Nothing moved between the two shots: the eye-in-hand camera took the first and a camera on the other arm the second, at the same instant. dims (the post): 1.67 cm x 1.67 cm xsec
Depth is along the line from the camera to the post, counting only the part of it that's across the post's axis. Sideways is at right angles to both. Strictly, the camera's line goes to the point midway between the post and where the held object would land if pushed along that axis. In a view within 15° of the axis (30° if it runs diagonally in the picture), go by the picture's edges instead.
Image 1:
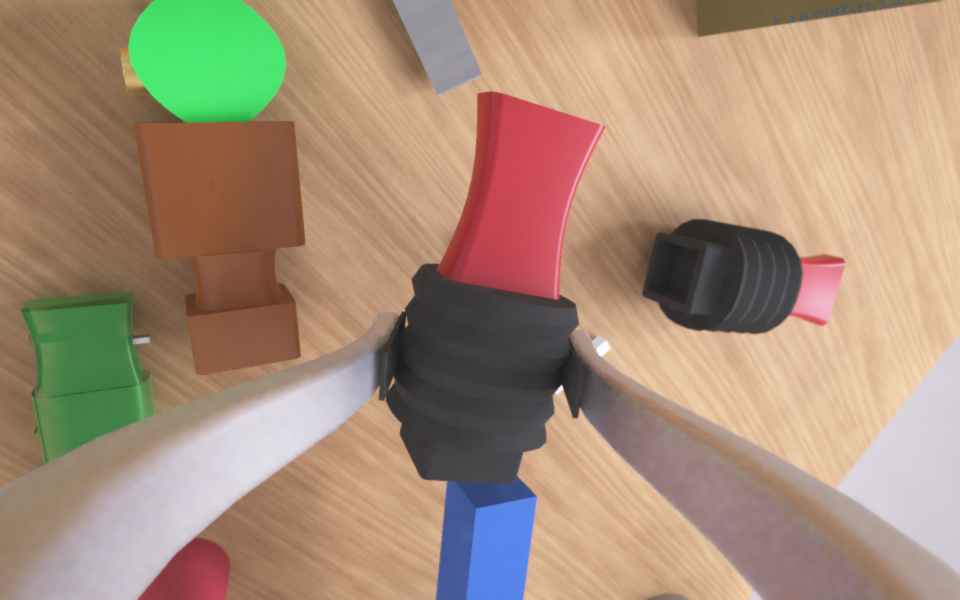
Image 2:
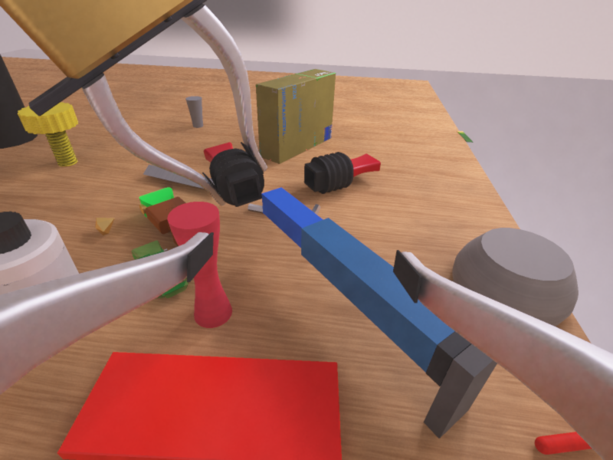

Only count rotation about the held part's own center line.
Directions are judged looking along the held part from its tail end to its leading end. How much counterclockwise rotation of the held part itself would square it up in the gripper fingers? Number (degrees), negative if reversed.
-20

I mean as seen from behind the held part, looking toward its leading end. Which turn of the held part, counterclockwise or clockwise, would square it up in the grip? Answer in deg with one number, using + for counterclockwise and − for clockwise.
-20

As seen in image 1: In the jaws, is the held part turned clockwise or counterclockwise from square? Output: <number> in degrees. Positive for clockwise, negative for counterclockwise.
-20
